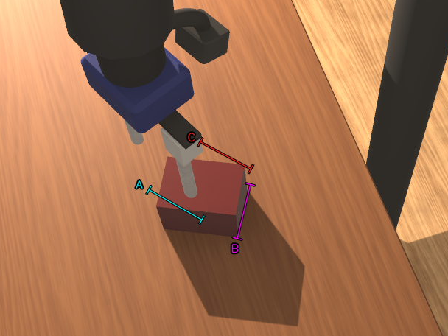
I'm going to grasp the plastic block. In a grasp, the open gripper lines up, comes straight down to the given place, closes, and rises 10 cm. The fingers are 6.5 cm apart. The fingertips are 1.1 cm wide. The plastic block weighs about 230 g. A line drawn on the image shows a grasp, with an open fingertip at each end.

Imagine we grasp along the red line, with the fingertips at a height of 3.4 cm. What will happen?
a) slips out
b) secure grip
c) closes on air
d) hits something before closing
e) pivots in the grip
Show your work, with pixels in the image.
Open fingertips: [200, 141] and [250, 168]
Way in: clear.
Between the pads: nothing. They close 0.2 cm to the side of it.
Answer: c
